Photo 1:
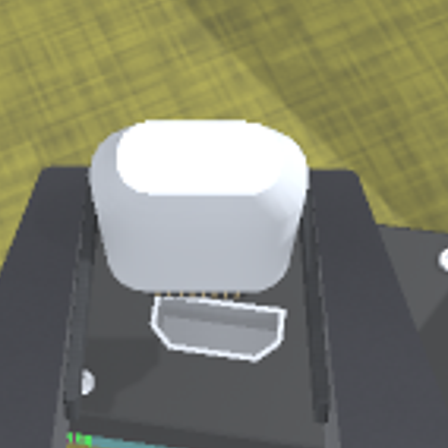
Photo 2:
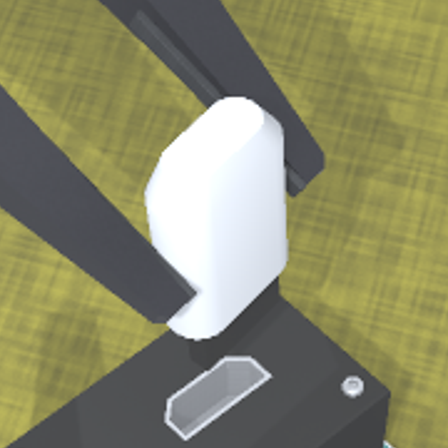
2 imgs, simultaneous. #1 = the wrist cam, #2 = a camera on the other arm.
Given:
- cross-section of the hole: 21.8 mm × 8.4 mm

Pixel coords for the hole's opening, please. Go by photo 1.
(216, 327)
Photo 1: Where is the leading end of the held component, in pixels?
(197, 275)
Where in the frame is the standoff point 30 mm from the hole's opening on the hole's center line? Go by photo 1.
(212, 278)
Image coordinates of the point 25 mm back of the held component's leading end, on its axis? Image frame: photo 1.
(198, 226)
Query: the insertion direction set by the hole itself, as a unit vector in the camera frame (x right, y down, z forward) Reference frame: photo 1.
[0.04, 0.32, 0.95]
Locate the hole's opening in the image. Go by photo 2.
(212, 393)
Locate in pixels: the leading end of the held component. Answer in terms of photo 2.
(229, 326)
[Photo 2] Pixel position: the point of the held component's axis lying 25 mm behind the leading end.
(221, 244)
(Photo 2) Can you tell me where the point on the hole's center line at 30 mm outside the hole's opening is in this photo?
(208, 304)
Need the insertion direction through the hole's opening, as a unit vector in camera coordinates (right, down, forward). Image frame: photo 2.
[0.09, 0.48, 0.87]
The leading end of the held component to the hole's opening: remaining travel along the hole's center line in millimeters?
22.6 mm
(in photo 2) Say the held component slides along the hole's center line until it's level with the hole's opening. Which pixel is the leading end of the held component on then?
(231, 392)
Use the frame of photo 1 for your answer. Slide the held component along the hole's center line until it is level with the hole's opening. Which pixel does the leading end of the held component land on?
(202, 312)
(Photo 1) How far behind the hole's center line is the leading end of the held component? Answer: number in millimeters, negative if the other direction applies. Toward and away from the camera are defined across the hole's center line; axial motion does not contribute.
3.0
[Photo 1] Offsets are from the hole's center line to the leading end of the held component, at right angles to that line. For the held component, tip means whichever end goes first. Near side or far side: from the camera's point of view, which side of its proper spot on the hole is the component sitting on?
Far side
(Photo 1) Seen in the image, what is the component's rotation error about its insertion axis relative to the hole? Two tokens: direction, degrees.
anticlockwise 8
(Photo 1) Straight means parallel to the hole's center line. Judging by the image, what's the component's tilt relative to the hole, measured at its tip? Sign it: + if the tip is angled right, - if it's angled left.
-2°
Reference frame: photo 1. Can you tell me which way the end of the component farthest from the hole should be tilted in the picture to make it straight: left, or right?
Left
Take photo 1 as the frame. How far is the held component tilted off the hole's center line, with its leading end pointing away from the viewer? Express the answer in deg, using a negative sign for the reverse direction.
1
